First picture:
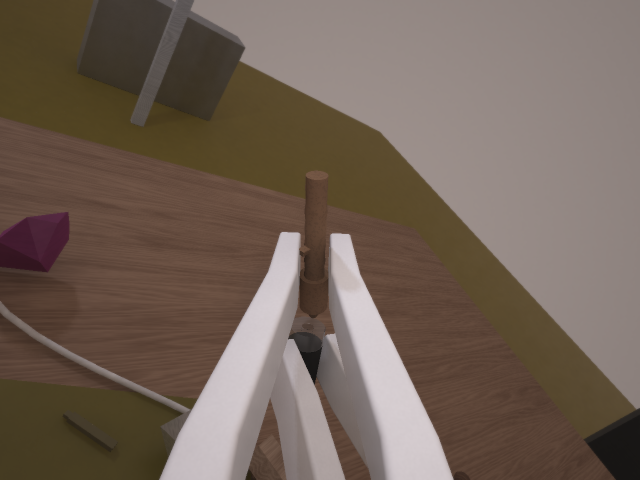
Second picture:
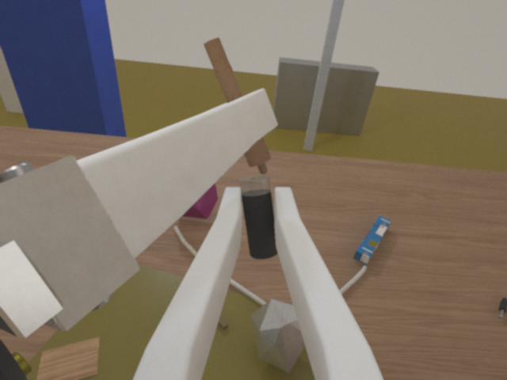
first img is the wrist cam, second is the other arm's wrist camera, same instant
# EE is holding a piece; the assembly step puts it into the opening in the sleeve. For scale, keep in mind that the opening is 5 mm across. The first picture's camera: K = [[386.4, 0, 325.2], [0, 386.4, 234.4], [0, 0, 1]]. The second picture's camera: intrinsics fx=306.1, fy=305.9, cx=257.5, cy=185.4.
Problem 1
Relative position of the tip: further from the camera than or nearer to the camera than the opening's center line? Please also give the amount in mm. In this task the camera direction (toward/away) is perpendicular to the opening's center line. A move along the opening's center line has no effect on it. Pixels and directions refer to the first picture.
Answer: Further, 7.3 mm
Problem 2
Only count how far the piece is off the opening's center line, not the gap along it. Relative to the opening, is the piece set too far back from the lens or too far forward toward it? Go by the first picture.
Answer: Too far back from the lens, 7.3 mm.
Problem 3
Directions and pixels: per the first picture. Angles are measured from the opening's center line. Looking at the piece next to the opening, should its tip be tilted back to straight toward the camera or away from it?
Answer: Its tip should be tilted back toward the camera.
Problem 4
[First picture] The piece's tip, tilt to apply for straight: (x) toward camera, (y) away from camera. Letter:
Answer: x
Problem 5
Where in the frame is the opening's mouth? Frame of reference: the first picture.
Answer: (307, 326)
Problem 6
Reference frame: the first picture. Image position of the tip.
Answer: (313, 315)
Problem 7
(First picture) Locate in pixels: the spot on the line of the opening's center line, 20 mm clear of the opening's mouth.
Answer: (315, 285)
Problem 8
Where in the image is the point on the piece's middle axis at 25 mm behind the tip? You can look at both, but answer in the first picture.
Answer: (314, 271)
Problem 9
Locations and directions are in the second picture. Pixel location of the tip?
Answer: (264, 173)
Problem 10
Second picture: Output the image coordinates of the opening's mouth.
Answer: (254, 178)
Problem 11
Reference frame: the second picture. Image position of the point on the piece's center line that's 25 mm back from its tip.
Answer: (246, 128)
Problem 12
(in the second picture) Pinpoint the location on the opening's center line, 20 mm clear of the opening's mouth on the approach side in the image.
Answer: (248, 139)
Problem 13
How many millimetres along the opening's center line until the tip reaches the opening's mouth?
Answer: 1.3 mm
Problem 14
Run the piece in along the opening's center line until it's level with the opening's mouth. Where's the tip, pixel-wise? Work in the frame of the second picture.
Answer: (264, 175)
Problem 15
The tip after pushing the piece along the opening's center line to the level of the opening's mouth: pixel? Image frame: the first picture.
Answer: (312, 318)
